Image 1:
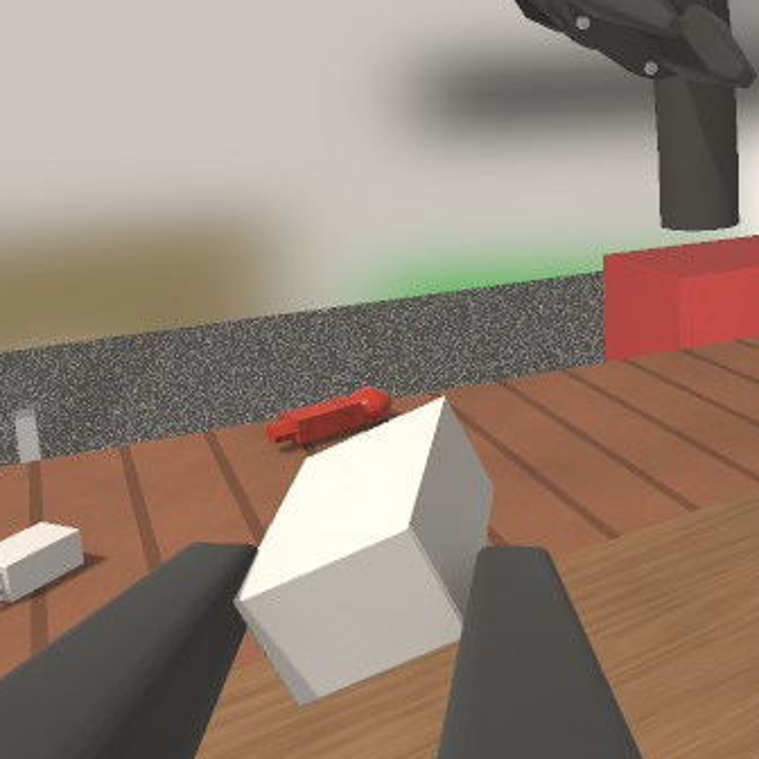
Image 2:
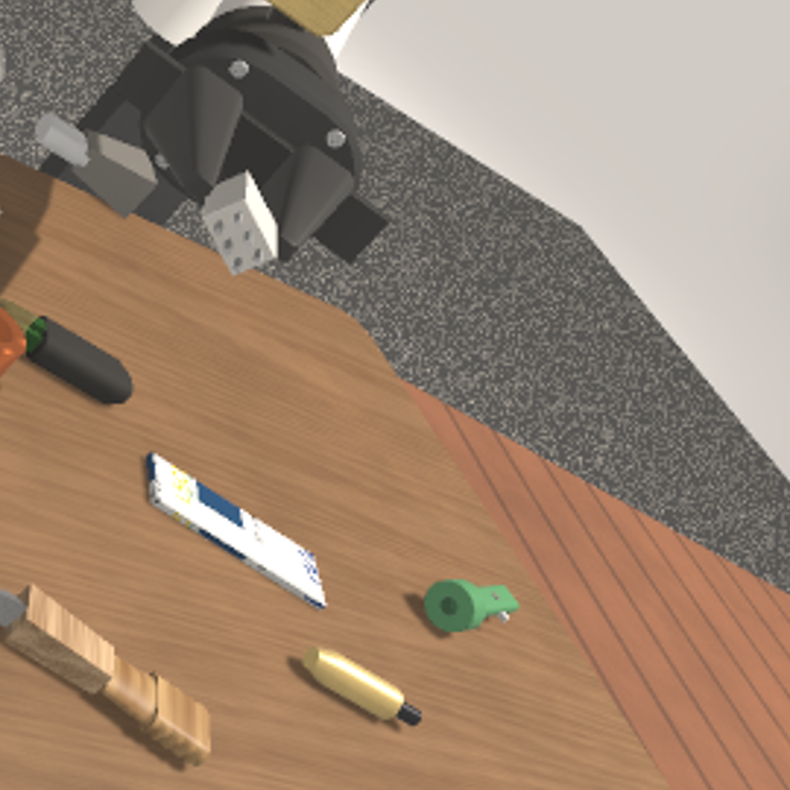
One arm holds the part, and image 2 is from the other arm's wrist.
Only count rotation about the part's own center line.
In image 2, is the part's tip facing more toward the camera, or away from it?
Toward
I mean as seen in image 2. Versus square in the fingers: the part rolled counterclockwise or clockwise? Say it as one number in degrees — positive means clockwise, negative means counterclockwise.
+25.9
